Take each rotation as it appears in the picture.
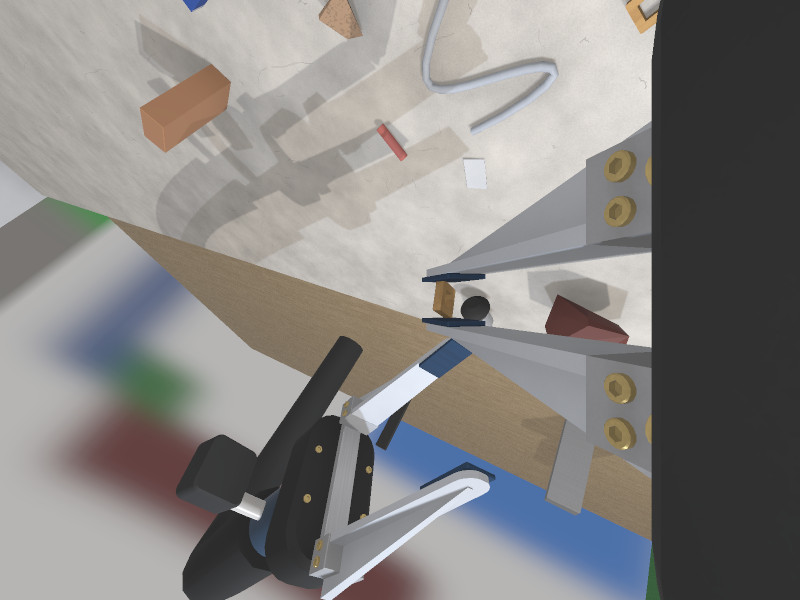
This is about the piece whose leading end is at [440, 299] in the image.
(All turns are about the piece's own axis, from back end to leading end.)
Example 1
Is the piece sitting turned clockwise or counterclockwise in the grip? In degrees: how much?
clockwise, 18°

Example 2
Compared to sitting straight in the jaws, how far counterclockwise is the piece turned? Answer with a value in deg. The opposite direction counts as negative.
-18
